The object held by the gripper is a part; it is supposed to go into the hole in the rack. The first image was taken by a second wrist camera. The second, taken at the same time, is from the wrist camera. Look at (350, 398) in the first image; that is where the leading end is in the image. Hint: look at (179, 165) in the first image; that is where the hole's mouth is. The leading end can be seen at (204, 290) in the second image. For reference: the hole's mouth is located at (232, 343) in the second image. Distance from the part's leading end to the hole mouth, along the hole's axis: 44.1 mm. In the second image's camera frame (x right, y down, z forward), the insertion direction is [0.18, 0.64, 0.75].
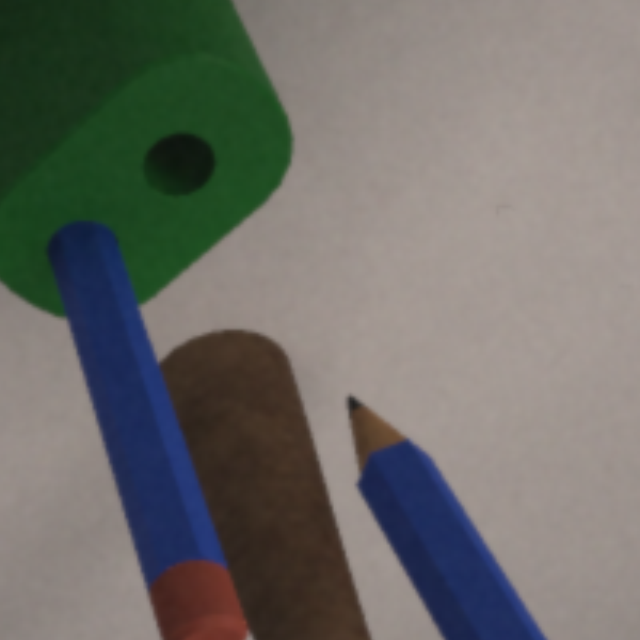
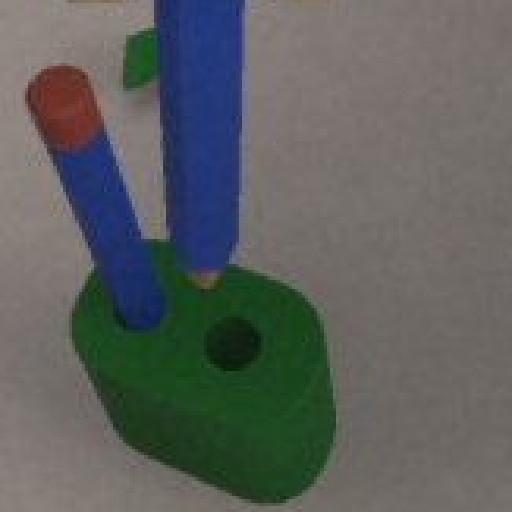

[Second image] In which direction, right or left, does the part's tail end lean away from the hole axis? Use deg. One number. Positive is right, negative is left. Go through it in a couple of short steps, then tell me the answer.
Leading end at (204, 290)
50 mm back along its center line: (200, 97)
If it were straight, that would be at (148, 97)
The difference has a component of 50.6 px right
At about 8.6 px/mm, that's 50.6 / 8.6 = 5.9 mm
Its tail end leans asin(5.9 / 50) = 7° that way, so its leading end points left
Final answer: 7

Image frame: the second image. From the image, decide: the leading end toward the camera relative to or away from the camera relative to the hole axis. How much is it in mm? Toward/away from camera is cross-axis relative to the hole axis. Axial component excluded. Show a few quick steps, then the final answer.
The second image: leading end at (204, 290), hole at (232, 343)
The first image: leading end at (350, 398), hole at (179, 165)
Let g be the gap along the axis, d the offset away from the second image's camera, and s the offset to the right in the second image
s ≈ -2.0 mm
In the second image it looks 8.2 mm out along the axis: 0.42 g + 0.91 d + 0.01 s = 8.2
In the first image it looks 32.2 mm out along the axis: 0.61 g - 0.36 d - 0.71 s = 32.2
Solving: g = 43.8 mm, d = -11.2 mm
Final answer: Toward, 11.2 mm

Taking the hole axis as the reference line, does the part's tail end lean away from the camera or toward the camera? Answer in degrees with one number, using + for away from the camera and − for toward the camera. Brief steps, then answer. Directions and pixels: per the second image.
Leading end at (204, 290)
50 mm back along its center line: (200, 97)
If it were straight, that would be at (148, 97)
The difference has a component of 12.0 px toward the camera
At about 7.07 px/mm, that's 12.0 / 7.07 = 1.7 mm
Its tail end leans asin(1.7 / 50) = 2° that way, so its leading end points away from the camera
Final answer: -2

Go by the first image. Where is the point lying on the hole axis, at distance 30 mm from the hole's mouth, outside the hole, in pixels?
(237, 311)

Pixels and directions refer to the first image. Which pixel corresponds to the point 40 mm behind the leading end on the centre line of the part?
(487, 626)

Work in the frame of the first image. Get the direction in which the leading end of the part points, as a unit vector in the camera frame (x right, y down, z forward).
[-0.41, -0.70, 0.59]

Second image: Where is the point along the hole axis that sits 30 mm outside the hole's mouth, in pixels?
(210, 264)

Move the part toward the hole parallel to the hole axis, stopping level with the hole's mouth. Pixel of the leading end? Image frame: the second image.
(237, 406)

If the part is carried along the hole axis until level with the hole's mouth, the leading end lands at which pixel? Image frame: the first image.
(254, 181)
